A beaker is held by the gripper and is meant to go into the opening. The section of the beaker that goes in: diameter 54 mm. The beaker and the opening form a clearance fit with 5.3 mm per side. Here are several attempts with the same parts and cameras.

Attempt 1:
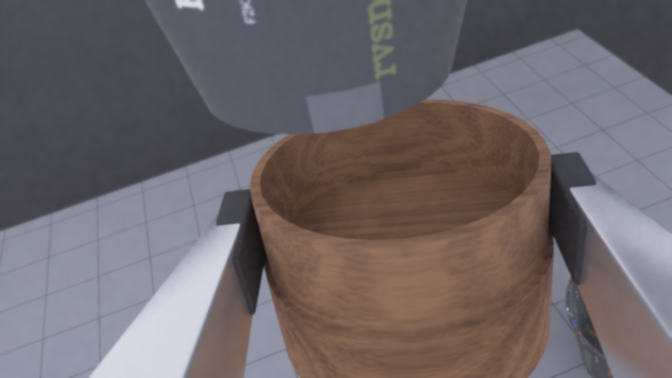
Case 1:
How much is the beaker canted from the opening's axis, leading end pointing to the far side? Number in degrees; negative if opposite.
4
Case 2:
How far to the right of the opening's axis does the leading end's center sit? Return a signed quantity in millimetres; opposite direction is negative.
-12.6
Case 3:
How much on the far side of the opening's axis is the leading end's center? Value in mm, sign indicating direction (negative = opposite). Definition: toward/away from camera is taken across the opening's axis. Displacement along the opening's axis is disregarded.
1.4
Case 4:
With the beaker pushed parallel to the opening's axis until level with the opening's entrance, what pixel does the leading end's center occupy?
(341, 162)

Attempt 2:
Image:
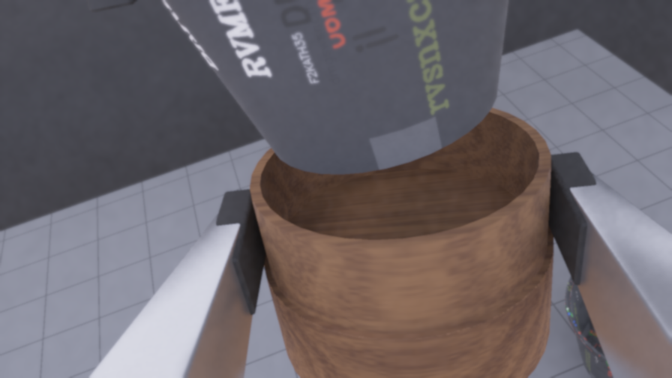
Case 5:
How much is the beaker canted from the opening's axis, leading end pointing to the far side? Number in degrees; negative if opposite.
3
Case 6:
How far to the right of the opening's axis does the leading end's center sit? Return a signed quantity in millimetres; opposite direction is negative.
-2.1
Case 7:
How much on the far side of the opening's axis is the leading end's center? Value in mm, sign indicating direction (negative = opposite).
5.7
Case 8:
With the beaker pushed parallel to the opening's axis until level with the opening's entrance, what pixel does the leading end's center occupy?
(385, 148)

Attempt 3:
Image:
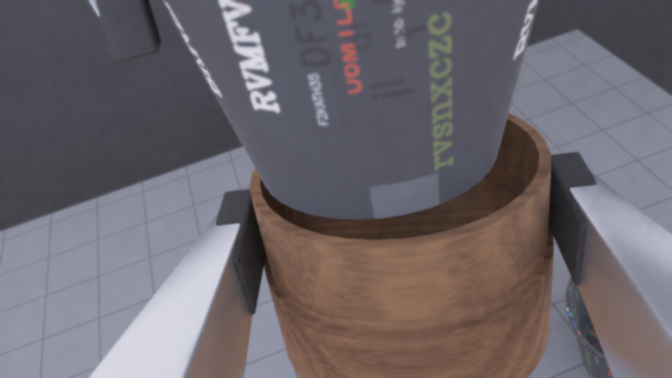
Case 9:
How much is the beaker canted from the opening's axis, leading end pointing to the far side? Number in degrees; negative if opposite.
0
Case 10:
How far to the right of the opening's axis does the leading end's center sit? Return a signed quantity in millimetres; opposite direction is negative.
-3.9
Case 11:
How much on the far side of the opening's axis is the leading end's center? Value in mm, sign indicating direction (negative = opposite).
-1.5
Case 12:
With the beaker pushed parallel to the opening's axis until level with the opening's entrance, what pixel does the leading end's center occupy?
(378, 163)

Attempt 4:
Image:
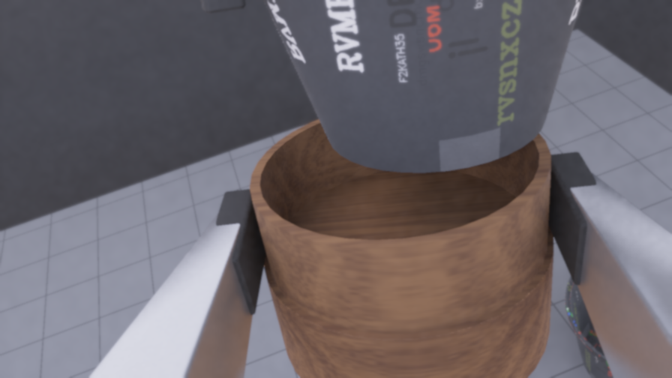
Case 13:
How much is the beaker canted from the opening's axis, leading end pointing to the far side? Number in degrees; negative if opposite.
0
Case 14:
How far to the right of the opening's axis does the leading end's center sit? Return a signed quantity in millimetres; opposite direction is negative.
10.1
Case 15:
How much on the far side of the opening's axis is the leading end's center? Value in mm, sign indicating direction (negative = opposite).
14.7
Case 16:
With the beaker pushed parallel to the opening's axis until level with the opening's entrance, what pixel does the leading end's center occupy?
(433, 127)

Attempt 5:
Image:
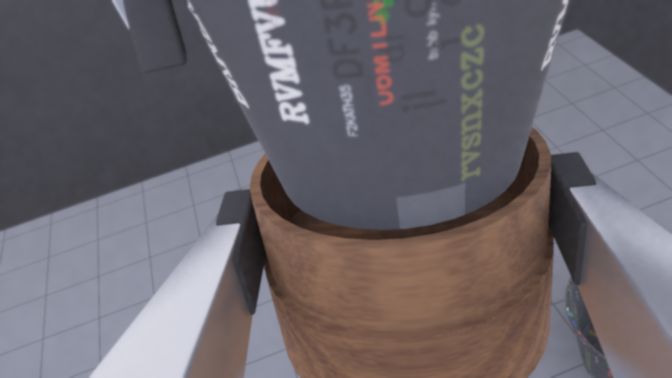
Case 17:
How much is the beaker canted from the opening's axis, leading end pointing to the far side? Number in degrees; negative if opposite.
0
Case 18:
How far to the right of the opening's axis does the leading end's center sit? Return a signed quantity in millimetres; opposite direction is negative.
0.8
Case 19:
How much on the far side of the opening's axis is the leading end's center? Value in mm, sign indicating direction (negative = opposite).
-2.6
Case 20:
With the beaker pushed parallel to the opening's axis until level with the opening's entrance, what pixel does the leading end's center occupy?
(398, 163)

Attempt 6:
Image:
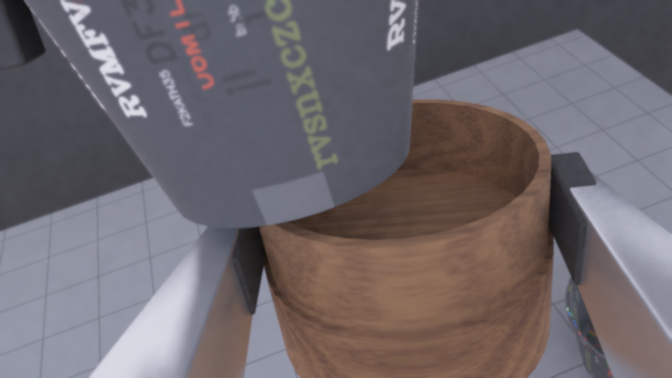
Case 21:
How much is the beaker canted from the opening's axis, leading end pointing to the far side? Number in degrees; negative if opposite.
-6
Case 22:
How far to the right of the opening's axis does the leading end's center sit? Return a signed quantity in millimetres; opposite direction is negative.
-23.7
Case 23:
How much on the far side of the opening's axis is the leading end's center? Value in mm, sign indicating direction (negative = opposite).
-3.9
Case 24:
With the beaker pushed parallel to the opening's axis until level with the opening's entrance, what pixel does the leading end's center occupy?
(295, 182)
